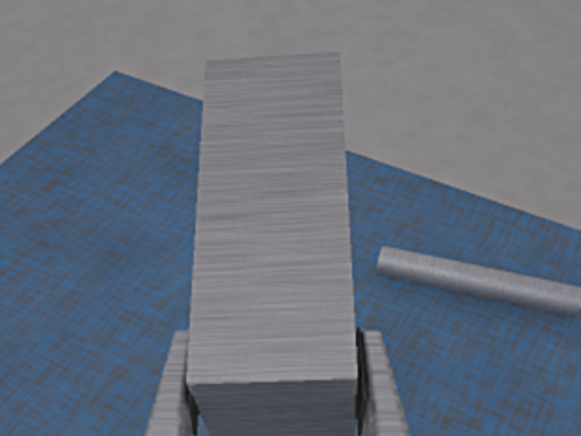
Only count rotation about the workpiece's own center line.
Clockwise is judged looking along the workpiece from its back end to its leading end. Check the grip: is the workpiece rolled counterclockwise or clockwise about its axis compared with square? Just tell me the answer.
Counterclockwise
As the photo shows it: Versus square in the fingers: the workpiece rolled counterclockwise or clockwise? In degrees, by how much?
Counterclockwise, 4°
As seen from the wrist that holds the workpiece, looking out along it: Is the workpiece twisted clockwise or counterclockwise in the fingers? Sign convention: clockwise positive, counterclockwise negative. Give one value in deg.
-4
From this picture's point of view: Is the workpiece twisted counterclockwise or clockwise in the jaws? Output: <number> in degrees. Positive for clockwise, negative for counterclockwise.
-4
